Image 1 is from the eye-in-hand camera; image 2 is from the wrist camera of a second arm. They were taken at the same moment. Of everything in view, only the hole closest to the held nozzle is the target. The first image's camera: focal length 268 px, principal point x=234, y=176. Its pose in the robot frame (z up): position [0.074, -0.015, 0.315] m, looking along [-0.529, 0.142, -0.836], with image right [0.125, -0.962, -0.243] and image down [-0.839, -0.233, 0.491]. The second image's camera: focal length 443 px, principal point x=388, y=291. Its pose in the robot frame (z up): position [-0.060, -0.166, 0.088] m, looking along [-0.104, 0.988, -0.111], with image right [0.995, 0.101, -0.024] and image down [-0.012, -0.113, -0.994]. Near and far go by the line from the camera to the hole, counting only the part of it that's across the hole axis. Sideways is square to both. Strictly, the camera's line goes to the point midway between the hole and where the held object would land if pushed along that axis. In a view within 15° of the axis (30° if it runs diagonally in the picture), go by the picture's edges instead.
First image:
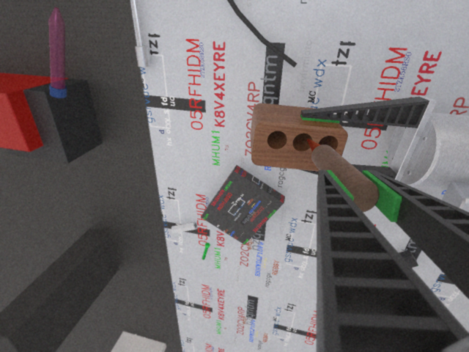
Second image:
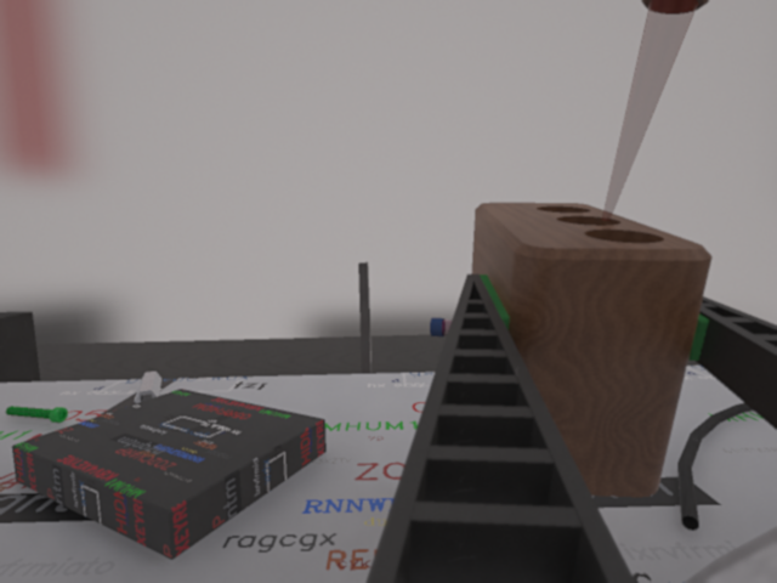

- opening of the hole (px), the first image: x=302, y=142
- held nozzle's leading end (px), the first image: x=308, y=139
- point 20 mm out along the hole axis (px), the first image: x=307, y=152
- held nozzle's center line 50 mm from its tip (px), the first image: x=321, y=154
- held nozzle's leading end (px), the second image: x=605, y=220
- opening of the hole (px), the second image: x=587, y=220
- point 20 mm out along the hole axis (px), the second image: x=598, y=146
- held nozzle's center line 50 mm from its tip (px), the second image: x=668, y=20
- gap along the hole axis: 1 mm
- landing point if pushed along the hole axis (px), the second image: x=605, y=222
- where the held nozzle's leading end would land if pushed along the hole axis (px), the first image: x=308, y=139

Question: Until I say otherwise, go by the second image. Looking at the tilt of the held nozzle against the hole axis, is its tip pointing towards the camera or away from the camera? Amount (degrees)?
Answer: towards, 8°

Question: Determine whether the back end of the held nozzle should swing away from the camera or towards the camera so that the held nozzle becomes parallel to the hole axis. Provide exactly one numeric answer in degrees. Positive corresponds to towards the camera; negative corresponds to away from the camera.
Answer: +8

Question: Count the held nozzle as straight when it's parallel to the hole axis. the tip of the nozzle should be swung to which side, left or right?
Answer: right

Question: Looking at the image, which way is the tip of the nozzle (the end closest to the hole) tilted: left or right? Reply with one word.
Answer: left

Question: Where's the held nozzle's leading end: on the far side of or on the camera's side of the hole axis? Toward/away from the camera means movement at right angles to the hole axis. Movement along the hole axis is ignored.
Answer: camera's side
